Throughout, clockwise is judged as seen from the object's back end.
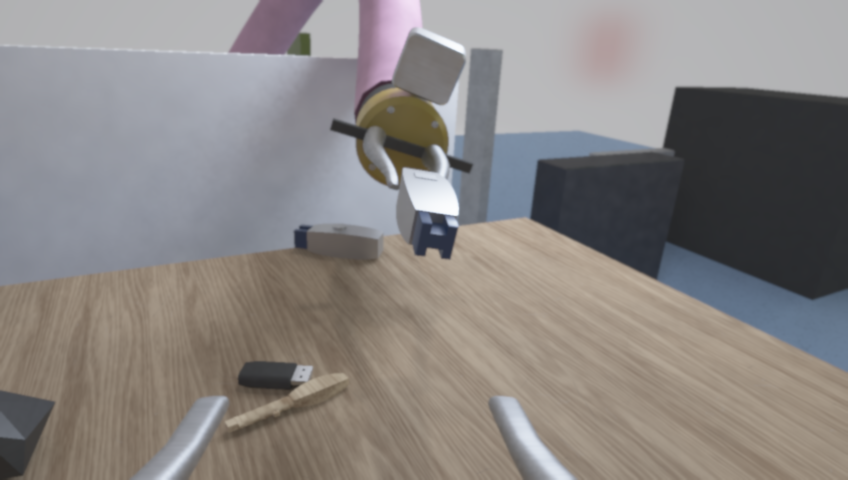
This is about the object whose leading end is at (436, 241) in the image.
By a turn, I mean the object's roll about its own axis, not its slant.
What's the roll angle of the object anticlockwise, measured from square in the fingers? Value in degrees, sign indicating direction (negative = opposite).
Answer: -8

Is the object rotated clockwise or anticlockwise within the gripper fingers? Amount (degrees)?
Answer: clockwise, 8°
